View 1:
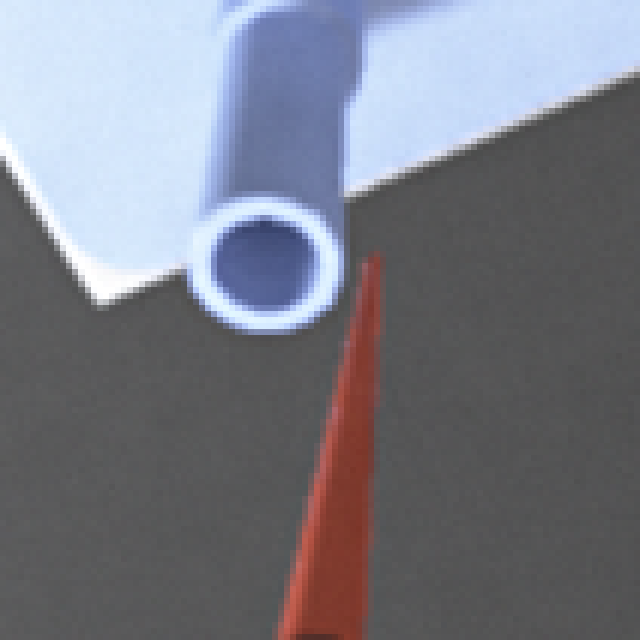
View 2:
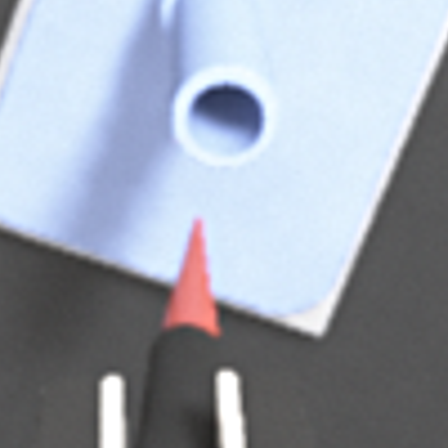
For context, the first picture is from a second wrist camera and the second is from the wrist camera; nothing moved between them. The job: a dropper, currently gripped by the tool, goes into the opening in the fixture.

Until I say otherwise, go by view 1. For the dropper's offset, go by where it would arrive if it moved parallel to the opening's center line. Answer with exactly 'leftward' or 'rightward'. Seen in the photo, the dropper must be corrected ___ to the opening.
leftward

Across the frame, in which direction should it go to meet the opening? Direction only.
left

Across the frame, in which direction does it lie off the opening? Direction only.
right

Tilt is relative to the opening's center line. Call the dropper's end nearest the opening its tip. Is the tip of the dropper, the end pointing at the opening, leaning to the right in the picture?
Yes

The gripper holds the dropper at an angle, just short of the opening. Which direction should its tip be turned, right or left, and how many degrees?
Left, 4 degrees

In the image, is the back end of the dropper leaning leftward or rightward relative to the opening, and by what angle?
Leftward, 4°

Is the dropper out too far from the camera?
No

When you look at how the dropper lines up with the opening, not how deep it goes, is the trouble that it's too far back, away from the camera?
No

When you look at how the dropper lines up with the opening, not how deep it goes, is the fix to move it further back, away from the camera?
Yes

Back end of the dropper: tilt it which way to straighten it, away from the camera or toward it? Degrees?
Toward the camera, 8°
